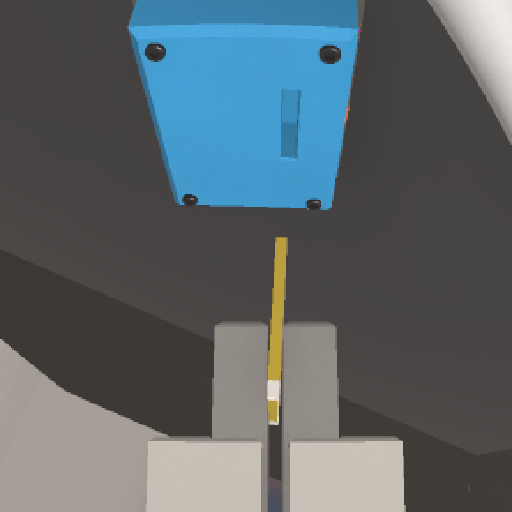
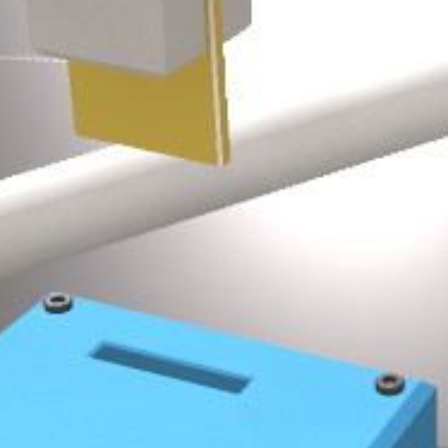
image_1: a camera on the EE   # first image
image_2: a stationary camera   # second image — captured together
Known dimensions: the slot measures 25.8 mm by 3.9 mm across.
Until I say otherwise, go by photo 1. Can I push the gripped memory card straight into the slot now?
Yes. It's lined up and straight, so slide it straight in.
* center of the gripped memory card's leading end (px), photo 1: x=281, y=264
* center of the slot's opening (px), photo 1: x=288, y=127
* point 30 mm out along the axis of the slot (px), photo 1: x=283, y=232
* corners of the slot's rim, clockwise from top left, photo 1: x=281, y=90, x=298, y=91, x=295, y=159, x=280, y=158
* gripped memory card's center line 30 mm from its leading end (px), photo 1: x=273, y=403
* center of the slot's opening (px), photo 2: x=169, y=366
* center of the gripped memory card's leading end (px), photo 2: x=152, y=148
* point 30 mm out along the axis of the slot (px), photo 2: x=154, y=195
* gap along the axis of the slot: 38 mm
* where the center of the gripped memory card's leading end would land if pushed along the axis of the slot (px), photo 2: x=171, y=367
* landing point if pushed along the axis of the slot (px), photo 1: x=288, y=128
